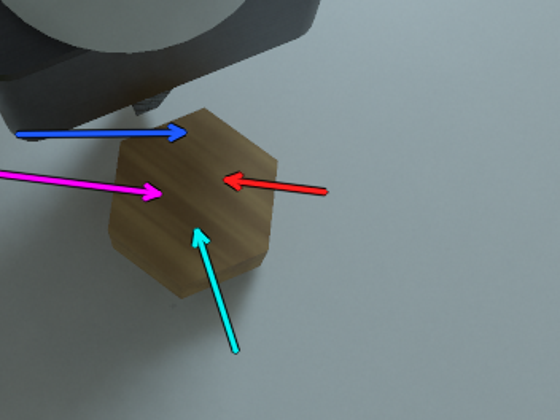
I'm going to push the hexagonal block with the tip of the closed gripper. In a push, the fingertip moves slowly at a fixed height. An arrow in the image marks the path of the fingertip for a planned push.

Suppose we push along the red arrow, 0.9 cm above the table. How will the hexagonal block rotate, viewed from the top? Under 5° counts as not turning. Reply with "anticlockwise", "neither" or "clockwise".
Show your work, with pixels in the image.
The push goes from [324, 191] to [226, 179].
In the image, it goes mostly left.
The center of mass is at [192, 205]. Projected to the push's height, it's at [192, 210].
The push's line passes above the center of mass.
Pushing left, above the center of mass, turns it counterclockwise.
Answer: anticlockwise
